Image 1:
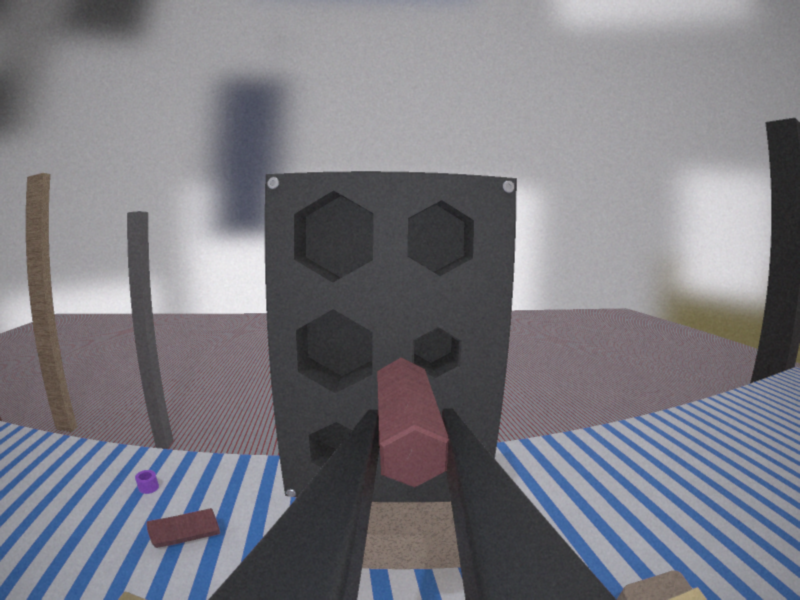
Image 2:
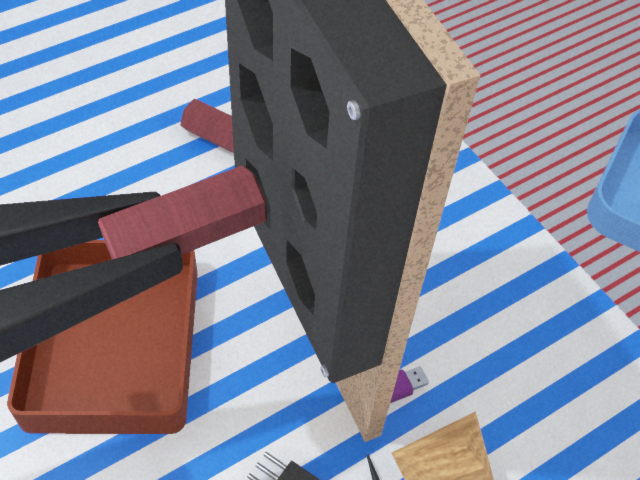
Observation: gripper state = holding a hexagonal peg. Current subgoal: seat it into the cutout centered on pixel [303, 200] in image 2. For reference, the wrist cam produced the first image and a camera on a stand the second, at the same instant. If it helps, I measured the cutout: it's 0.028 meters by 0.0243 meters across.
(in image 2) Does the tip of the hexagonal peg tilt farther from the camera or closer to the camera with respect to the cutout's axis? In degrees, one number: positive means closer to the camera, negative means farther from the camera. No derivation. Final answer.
0

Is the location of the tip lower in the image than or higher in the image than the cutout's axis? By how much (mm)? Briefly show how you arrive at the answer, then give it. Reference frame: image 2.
Tip at (256, 192), cutout at (303, 200)
Gap along the axis ≈ 14.2 mm
Pushed straight in, it lands at (286, 182)
Its miss has a component of 22.3 px up in the image
Scale that way ≈ 2.31 px/mm
Offset = 22.3 / 2.31 = 9.7 mm
So: Higher, 9.7 mm

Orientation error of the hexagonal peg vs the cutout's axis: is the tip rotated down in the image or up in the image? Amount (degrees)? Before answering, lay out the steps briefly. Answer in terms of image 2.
Tip at (256, 192)
50 mm back along its center line: (149, 233)
If it were straight, that would be at (146, 227)
The difference has a component of 6.9 px down in the image
At about 2.36 px/mm, that's 6.9 / 2.36 = 2.9 mm
Its rear end leans asin(2.9 / 50) = 3° that way, so its tip points up in the image
So: Up, 3 deg

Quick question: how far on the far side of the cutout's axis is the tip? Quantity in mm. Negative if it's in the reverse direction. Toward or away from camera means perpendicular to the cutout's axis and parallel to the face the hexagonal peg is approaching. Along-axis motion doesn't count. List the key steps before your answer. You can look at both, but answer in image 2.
Image 2: tip at (256, 192), cutout at (303, 200)
Image 1: tip at (401, 381), cutout at (436, 354)
Let g be the gap along the axis, d the offset away from image 2's camera, and s the offset downward in image 2
s ≈ -9.7 mm
In image 2 it looks 18.7 mm out along the axis: 0.96 g + 0.26 d = 18.7
In image 1 it looks -21.5 mm across the axis (right is positive): -0.84 d + 0.54 s = -21.5
Solving: g = 14.2 mm, d = 19.4 mm
So: 19.4
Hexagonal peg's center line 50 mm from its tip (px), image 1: (410, 433)
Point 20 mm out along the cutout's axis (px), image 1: (441, 366)
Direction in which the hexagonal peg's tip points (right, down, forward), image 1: [-0.05, -0.20, 0.98]
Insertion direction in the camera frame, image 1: [0.00, -0.17, 0.98]
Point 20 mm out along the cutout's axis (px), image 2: (259, 215)
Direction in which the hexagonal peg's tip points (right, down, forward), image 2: [0.89, -0.37, 0.27]
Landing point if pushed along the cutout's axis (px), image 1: (400, 372)

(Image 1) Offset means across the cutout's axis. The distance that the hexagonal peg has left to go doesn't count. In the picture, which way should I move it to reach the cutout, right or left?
right

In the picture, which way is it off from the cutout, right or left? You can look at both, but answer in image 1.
left

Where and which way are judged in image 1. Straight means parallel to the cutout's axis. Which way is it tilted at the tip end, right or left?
left

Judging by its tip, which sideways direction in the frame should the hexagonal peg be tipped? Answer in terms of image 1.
Right
